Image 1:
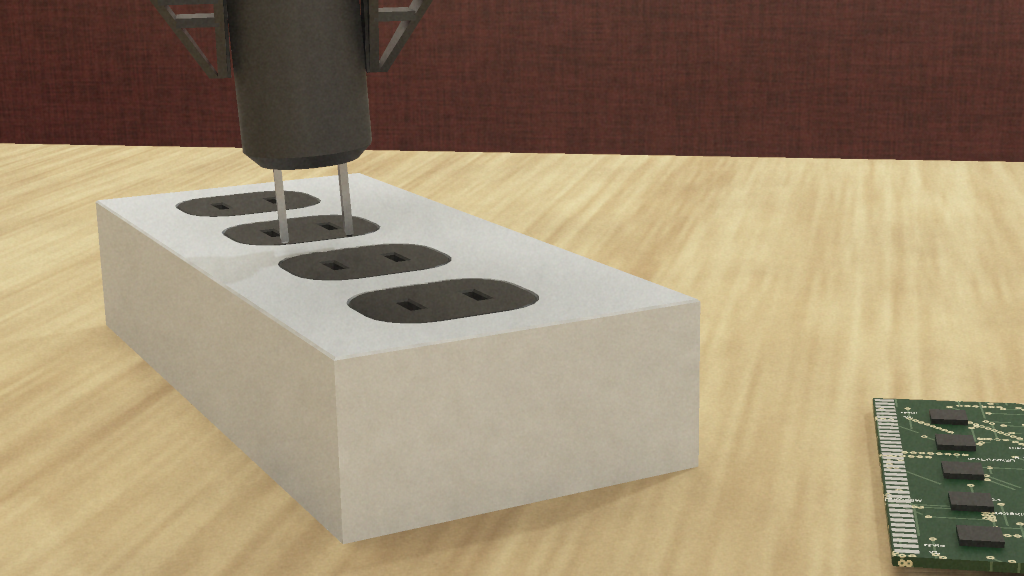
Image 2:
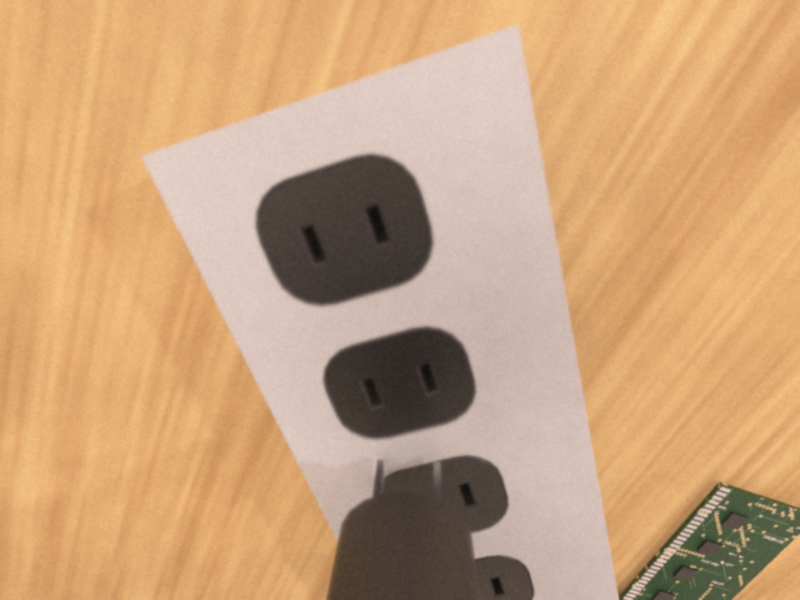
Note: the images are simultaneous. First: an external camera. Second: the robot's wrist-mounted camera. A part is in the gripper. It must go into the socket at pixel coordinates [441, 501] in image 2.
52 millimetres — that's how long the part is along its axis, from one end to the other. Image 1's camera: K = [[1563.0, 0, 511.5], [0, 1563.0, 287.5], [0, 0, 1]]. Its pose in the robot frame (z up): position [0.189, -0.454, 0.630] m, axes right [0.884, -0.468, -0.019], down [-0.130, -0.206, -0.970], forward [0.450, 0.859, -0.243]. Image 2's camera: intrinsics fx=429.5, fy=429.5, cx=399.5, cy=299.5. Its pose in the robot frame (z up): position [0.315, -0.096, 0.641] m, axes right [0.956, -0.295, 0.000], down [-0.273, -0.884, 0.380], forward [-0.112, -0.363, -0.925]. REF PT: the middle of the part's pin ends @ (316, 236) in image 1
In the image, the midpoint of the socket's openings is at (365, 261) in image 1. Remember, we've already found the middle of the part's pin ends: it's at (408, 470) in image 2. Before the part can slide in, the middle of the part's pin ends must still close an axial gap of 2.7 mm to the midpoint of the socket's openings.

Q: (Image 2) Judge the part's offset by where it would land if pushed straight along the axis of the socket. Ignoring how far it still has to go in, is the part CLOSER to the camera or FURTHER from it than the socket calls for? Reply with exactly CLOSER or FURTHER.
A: CLOSER

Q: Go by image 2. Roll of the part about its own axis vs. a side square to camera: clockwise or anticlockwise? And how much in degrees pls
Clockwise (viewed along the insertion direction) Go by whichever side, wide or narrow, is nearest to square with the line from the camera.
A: anticlockwise, 1.4°

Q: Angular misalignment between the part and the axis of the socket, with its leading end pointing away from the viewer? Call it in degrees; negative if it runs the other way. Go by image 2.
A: -0.2

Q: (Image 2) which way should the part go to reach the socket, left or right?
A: right

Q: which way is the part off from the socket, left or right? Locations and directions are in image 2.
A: left

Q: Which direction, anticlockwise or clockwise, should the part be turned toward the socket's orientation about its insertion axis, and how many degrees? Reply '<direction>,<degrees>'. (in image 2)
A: anticlockwise,17.2

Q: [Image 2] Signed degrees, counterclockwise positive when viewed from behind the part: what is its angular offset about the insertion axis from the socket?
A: -17.2

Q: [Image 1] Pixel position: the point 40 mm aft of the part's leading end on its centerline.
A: (296, 34)

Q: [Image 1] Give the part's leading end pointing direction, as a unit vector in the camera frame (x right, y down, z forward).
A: [0.07, 0.96, 0.26]

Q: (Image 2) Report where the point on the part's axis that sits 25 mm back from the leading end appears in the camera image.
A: (404, 577)

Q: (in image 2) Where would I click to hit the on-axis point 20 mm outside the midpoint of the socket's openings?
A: (450, 581)

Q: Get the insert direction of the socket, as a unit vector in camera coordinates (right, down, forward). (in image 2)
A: [0.00, -0.38, 0.92]

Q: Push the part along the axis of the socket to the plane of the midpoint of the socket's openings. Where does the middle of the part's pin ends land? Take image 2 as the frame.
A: (408, 461)

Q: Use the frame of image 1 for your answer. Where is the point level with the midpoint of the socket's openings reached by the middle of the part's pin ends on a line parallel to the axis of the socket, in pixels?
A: (317, 249)

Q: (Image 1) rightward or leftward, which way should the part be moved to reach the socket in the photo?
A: rightward
